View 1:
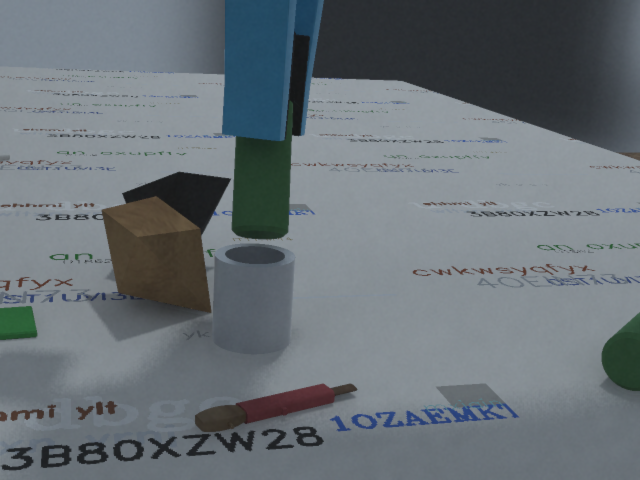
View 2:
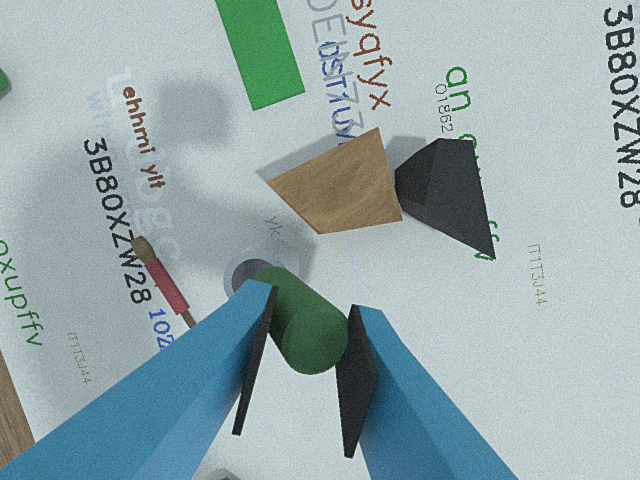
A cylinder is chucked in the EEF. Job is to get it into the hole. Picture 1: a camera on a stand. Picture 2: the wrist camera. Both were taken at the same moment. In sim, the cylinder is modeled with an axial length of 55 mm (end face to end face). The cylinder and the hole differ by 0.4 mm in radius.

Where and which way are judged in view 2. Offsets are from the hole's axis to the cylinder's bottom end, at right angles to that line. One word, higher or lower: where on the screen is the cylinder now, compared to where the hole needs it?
lower
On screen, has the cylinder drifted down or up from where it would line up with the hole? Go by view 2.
Down
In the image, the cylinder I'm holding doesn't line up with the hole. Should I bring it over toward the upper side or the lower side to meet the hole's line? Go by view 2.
upper
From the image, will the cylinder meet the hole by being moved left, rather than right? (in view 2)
Yes
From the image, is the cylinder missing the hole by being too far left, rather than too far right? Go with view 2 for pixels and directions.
No
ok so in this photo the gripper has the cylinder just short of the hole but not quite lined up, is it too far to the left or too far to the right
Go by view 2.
too far to the right
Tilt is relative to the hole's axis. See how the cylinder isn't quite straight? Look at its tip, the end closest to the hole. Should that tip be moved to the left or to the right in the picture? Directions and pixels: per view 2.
Right
